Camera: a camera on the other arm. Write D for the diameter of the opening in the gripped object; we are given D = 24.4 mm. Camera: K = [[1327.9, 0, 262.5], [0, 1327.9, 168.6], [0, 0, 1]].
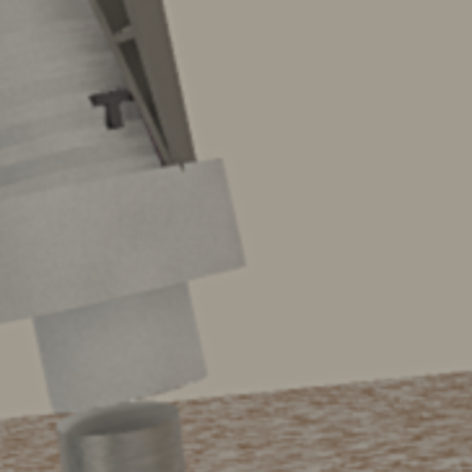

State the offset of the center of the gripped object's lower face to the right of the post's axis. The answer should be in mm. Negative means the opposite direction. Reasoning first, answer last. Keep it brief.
Leading end at [130, 393], post at [117, 417]
Gap along the axis ≈ 4.9 mm
Pushed straight on, it lands at [133, 418]
Its miss has a component of 15.7 px to the right
Scale that way ≈ 5.26 px/mm
Offset = 15.7 / 5.26 = 3.0 mm
Final answer: 3.0

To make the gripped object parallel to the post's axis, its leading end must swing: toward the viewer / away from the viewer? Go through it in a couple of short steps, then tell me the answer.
If it were straight, the gripped object would be seen about 77° from end-on
It's seen about 85° from end-on
Its top leans 85 - 77 = 8° away from the viewer, so its leading end points toward the viewer
Final answer: Away

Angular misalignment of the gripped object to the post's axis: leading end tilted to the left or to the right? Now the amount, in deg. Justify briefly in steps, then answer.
Leading end at [130, 393]
50 mm back along its center line: [74, 138]
If it were straight, that would be at [101, 132]
The difference has a component of 27.3 px to the left
At about 5.31 px/mm, that's 27.3 / 5.31 = 5.1 mm
Its top leans asin(5.1 / 50) = 6° that way, so its leading end points to the right
Final answer: Right, 6°

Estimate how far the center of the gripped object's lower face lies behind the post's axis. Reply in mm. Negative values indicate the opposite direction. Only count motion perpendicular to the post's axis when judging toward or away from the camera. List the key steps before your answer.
Leading end at [130, 393], post at [117, 417]
Gap along the axis ≈ 4.9 mm
Pushed straight on, it lands at [133, 418]
Its miss has a component of 3.1 px toward the viewer
Scale that way ≈ 1.31 px/mm
Offset = 3.1 / 1.31 = 2.4 mm
Final answer: -2.4
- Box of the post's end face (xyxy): [56, 401, 178, 435]
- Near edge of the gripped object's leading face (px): [131, 401]
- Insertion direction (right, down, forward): [0.10, 0.99, 0.08]
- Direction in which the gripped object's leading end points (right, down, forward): [0.22, 0.97, -0.05]
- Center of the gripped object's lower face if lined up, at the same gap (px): [115, 392]
